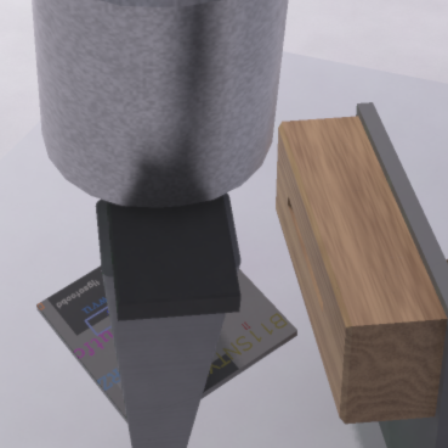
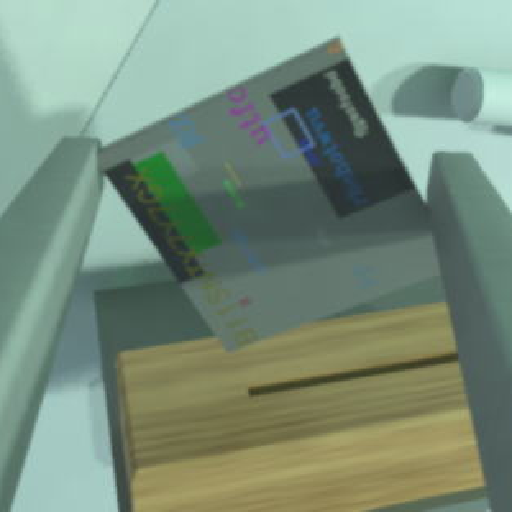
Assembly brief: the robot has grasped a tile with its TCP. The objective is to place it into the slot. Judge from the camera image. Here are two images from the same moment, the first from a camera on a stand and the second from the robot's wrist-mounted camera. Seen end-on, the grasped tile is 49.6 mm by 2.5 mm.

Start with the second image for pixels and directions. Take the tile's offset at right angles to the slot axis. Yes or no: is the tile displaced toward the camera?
Yes
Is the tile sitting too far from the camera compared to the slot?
No
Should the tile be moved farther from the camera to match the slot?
Yes
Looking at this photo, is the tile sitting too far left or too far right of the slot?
It's sitting too far left.
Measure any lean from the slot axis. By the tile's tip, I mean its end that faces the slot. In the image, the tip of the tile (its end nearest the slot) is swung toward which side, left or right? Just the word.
right
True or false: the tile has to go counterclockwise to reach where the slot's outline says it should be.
True.
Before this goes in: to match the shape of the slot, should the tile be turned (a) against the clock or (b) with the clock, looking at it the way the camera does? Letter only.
a
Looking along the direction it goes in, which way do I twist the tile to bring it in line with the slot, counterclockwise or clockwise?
Twist it 16° counterclockwise.
